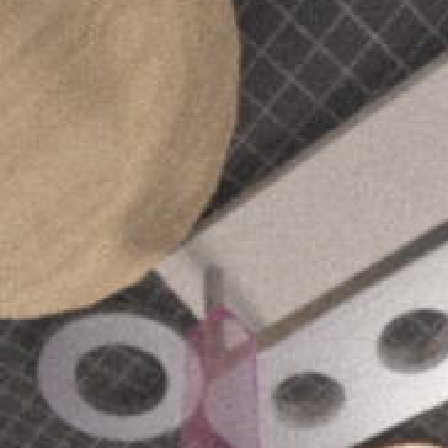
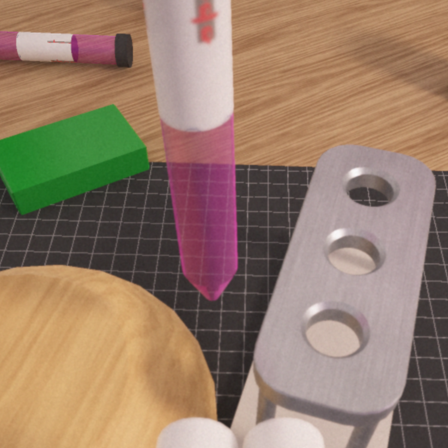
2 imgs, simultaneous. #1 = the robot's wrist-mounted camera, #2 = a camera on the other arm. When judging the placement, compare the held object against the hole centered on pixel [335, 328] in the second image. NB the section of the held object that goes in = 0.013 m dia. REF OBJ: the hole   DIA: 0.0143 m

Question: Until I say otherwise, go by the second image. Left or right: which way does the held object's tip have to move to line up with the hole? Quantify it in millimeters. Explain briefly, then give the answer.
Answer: Tip at [212, 295], hole at [335, 328]
Gap along the axis ≈ 1.6 mm
Pushed straight in, it lands at [212, 299]
Its miss has a component of 125.3 px left
Scale that way ≈ 4.02 px/mm
Offset = 125.3 / 4.02 = 31.2 mm
Answer: Right, 31.2 mm
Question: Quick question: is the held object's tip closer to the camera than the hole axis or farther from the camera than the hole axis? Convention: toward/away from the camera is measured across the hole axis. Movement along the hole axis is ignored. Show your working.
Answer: The second image: tip at [212, 295], hole at [335, 328]
The first image: tip at [221, 310], hole at [306, 401]
Let g be the gap along the axis, d the offset away from the second image's camera, and s the offset to the right in the second image
s ≈ -31.2 mm
In the second image it looks 0.2 mm out along the axis: 0.58 g + 0.8 d + 0.15 s = 0.2
In the first image it looks -19.8 mm out along the axis: 0.68 g - 0.43 d + 0.6 s = -19.8
Solving: g = 1.6 mm, d = 5.0 mm
Answer: Farther
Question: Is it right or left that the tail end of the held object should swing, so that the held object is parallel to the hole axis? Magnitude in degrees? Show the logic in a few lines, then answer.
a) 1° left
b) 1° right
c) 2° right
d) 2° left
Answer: Tip at [212, 295]
50 mm back along its center line: [197, 127]
If it were straight, that would be at [206, 128]
The difference has a component of 8.4 px left
At about 5.48 px/mm, that's 8.4 / 5.48 = 1.5 mm
Its tail end leans asin(1.5 / 50) = 2° that way, so its tip points right
Answer: c
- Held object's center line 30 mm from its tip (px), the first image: [221, 414]
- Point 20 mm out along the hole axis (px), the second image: [349, 277]
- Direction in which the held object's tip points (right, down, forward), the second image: [0.01, 0.58, 0.82]
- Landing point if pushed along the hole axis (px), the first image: [220, 306]
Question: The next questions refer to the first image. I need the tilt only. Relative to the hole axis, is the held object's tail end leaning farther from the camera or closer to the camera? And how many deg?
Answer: Closer, 1°
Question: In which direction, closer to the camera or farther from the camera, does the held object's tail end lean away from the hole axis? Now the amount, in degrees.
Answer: Closer, 1°
